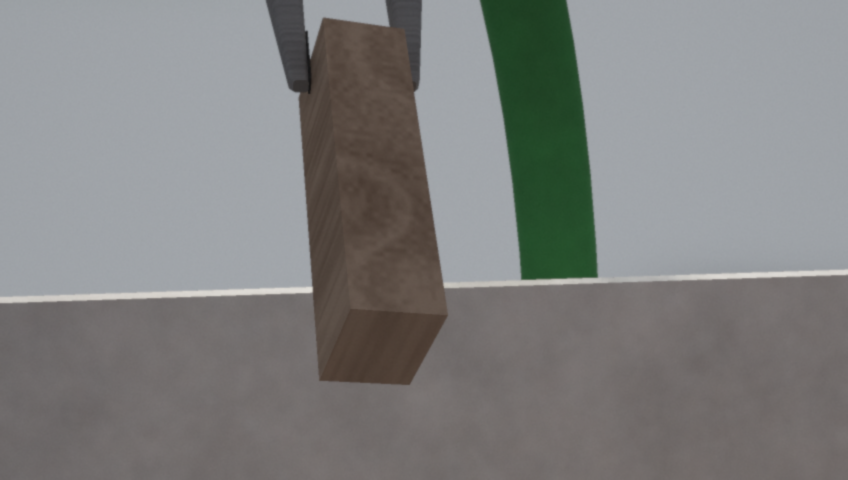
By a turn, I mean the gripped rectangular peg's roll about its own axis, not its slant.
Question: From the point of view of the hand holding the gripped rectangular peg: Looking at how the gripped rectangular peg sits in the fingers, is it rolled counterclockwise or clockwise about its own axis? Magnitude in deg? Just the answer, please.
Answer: Counterclockwise, 9°

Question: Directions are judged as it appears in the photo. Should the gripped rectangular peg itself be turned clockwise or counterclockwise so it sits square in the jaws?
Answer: Counterclockwise
